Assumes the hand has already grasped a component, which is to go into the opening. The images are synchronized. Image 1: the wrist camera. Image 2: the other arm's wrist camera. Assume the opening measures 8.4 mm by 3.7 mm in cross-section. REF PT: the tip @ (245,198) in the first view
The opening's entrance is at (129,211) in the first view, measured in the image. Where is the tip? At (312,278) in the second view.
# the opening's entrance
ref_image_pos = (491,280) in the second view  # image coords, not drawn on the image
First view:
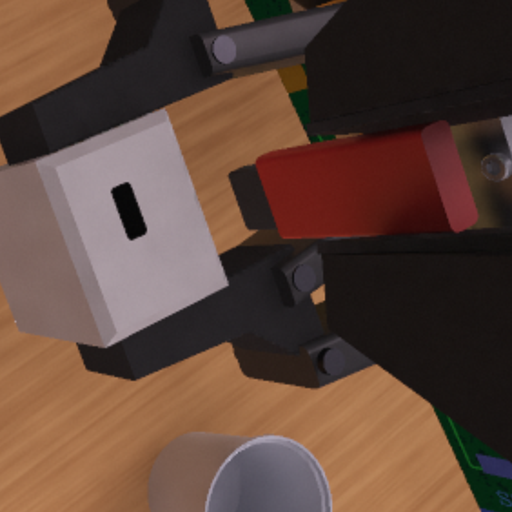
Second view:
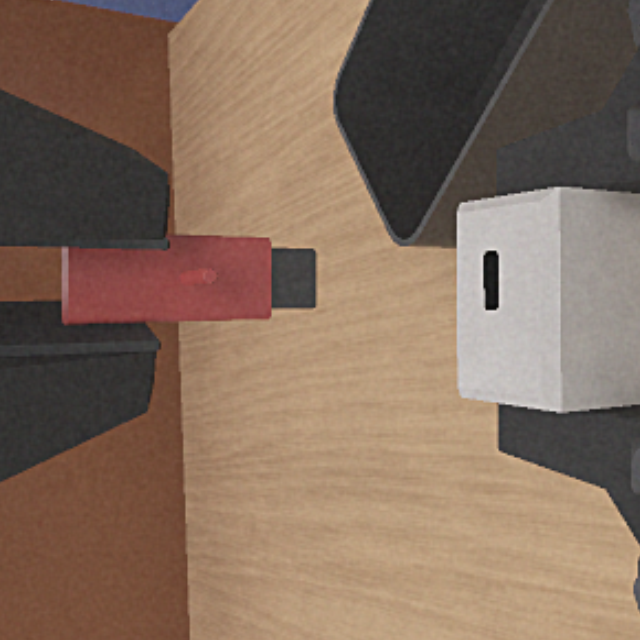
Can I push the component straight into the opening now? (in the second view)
Yes. It's lined up and straight, so push it straight in.
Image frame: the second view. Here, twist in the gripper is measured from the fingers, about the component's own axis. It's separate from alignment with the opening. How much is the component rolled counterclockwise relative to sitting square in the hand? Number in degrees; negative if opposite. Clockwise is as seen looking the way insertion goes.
18
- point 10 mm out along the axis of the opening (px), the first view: (167,206)
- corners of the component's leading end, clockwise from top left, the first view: (226,173), (243,165), (263,223), (246,231)
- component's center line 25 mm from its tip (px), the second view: (91,277)
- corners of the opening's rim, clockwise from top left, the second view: (483,251), (498,250), (498,310), (484,310)
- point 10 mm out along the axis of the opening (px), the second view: (429,279)
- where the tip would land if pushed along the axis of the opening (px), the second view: (490,280)
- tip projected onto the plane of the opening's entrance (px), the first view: (127,211)
